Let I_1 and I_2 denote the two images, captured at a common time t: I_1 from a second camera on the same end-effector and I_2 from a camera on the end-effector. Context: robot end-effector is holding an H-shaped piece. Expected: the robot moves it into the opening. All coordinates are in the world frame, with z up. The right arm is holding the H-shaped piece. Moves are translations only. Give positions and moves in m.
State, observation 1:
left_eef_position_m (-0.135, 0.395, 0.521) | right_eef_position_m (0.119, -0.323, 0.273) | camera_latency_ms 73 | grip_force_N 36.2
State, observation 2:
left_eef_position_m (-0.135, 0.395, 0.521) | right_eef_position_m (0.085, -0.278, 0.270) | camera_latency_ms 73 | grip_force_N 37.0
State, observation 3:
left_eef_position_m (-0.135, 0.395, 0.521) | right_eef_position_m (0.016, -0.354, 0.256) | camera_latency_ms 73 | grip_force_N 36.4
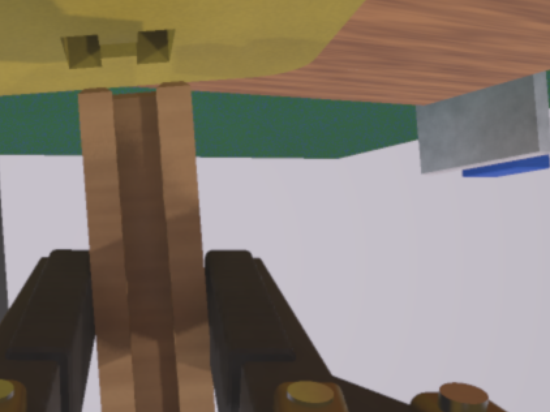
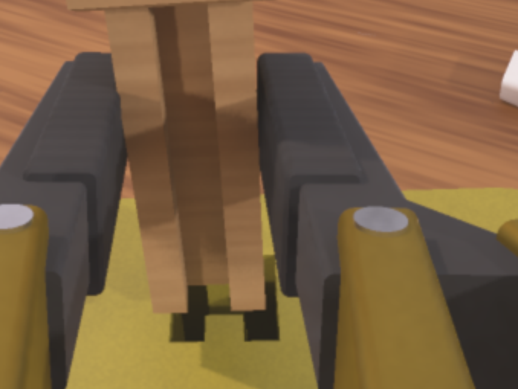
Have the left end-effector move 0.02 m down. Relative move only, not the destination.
(0.000, 0.000, -0.020)

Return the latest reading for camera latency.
73 ms
